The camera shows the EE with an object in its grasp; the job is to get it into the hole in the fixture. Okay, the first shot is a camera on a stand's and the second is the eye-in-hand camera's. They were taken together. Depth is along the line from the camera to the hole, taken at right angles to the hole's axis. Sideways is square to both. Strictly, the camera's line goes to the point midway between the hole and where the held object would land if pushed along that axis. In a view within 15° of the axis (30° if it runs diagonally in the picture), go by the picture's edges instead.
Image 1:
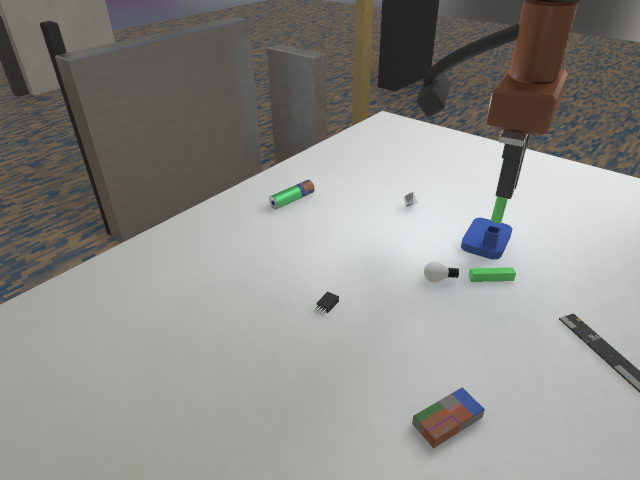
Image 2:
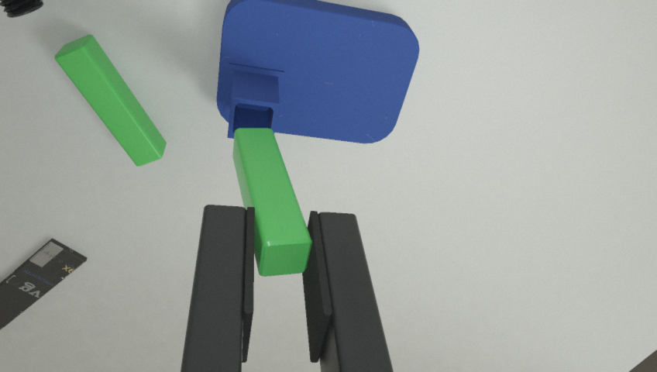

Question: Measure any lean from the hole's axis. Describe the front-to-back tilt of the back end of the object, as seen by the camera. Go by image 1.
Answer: Leaning away from the camera
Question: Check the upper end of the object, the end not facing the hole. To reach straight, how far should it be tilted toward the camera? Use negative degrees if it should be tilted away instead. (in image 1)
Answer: 10°
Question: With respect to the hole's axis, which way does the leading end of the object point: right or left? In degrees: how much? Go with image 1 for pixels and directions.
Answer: 2 deg left
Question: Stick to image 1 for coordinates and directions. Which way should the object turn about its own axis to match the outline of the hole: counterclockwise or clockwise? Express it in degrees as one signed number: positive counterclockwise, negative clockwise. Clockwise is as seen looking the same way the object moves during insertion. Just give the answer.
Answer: -2
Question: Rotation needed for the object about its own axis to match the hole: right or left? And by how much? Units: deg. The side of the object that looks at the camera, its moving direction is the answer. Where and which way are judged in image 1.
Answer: 2 deg left
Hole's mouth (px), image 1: (493, 229)
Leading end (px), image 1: (496, 221)
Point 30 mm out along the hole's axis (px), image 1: (498, 208)
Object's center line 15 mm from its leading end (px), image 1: (499, 209)
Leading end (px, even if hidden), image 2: (252, 143)
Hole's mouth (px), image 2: (252, 121)
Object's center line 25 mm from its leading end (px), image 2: (266, 193)
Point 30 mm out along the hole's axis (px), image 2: (250, 173)
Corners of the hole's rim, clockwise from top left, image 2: (235, 102), (274, 107), (269, 139), (232, 135)
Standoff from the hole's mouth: 12.3 mm
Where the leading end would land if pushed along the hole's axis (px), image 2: (253, 123)
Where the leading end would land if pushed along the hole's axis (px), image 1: (494, 229)
